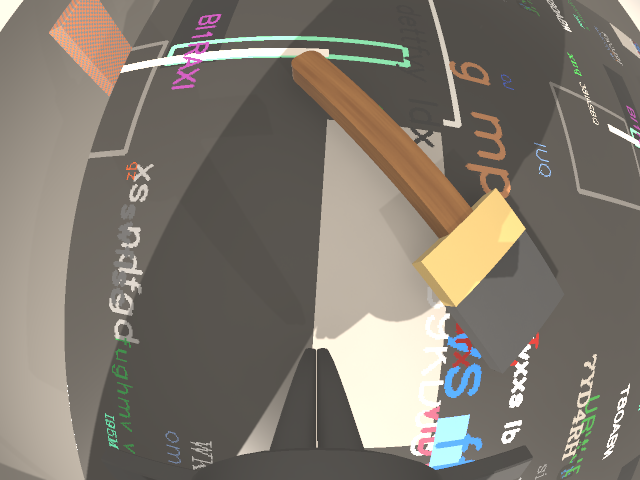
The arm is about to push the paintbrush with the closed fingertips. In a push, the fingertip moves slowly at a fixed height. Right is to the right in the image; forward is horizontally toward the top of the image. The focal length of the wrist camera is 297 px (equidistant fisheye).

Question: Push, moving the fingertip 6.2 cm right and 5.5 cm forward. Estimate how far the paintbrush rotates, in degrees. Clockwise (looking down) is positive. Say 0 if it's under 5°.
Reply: 0

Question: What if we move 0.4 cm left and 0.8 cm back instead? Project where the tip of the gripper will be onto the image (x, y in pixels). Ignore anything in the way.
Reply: (308, 371)

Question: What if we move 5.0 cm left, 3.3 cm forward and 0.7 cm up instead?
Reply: (197, 272)

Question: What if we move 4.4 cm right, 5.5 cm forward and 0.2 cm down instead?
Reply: (414, 225)
